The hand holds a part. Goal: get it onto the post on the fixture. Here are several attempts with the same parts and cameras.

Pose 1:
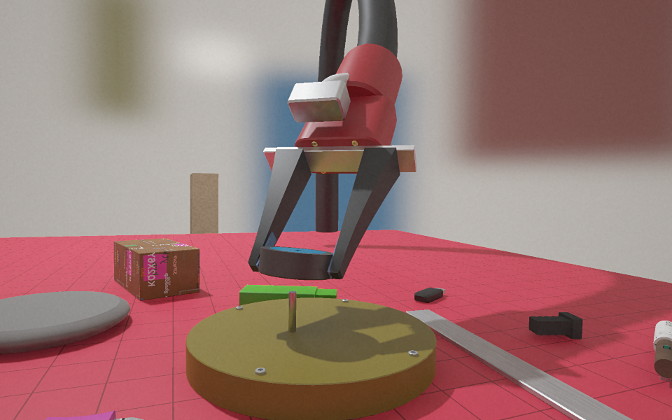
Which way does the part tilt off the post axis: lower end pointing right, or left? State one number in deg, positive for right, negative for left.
-5
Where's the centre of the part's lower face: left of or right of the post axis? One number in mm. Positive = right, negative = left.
1.8
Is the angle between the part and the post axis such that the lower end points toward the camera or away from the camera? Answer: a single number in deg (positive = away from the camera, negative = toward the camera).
-4

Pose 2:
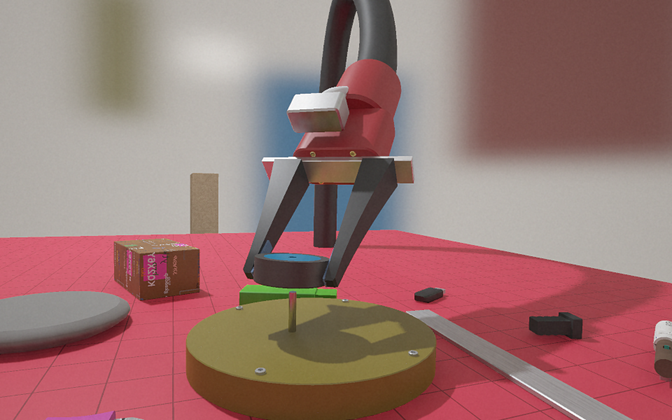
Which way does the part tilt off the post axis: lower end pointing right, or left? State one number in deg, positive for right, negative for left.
-3
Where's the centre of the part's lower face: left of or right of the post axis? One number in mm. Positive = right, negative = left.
-1.1
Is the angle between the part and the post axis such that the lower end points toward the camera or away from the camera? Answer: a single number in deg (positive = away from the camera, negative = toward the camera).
-2

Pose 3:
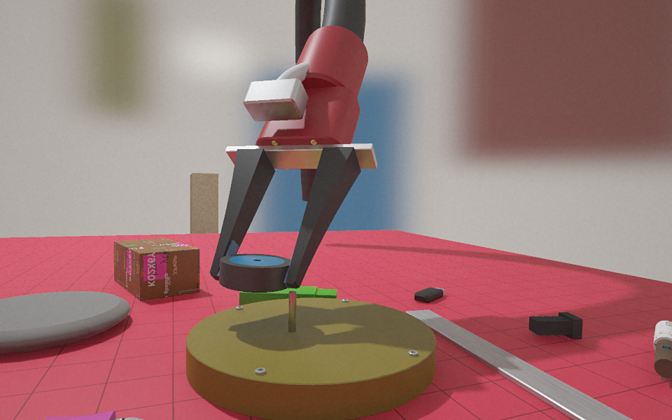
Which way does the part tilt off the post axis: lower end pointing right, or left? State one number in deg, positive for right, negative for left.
-3
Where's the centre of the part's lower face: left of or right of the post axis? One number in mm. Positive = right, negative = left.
-24.4
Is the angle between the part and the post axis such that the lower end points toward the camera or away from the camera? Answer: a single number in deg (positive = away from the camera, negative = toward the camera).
1

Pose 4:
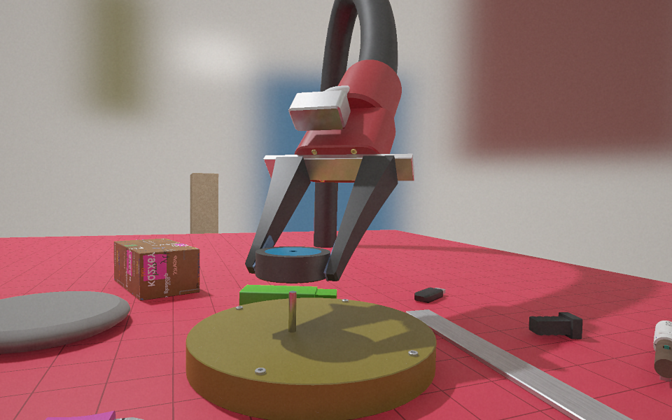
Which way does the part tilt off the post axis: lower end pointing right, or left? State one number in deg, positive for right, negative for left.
0
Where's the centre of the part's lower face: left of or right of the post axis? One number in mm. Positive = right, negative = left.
0.0
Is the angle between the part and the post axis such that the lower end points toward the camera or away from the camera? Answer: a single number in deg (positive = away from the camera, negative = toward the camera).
0

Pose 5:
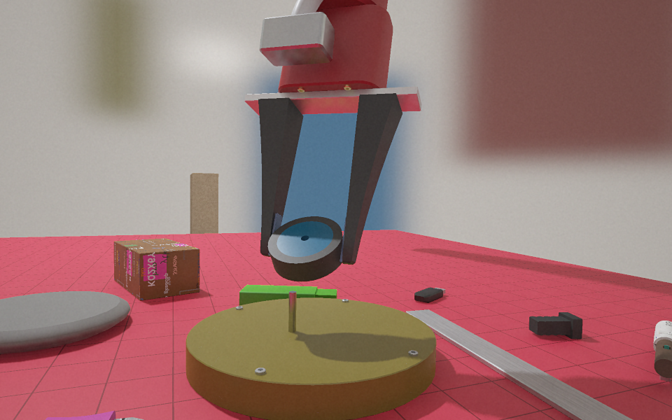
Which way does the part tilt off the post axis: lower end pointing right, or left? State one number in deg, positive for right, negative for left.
12
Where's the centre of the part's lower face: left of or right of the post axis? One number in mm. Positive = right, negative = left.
10.7
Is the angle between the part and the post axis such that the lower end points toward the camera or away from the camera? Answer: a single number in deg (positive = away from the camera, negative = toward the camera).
30

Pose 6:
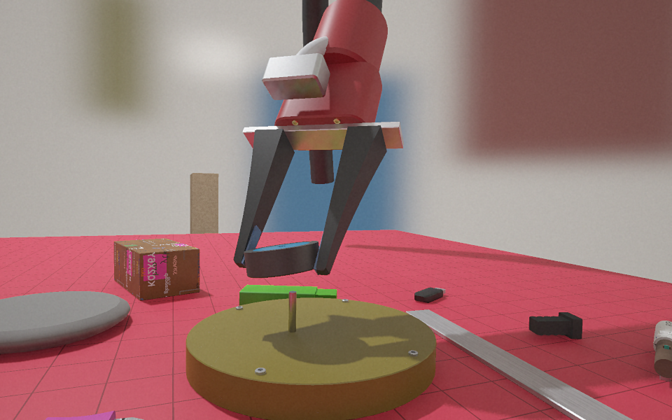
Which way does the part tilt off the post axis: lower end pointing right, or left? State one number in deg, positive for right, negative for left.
8
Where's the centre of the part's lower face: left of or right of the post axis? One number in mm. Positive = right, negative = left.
-5.3
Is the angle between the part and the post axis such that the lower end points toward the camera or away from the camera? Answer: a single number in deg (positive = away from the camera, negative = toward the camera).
-4

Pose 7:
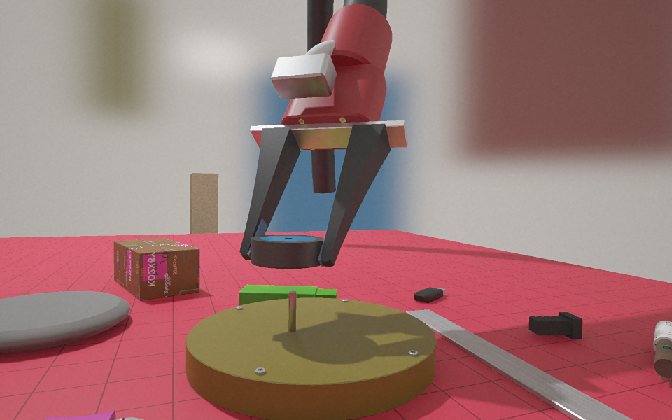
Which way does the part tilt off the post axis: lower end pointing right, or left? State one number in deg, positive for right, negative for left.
0
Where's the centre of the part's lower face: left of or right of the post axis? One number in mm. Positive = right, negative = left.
-3.3
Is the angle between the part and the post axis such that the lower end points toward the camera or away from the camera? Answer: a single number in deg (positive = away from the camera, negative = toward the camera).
0

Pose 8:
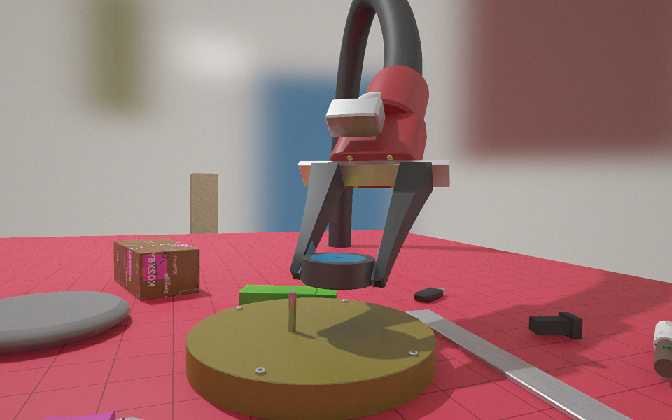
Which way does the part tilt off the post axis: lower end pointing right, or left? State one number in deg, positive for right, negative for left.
0
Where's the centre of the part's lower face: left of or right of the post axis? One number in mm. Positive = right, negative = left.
29.6
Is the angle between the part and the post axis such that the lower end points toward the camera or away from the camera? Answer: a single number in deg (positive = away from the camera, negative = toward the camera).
0
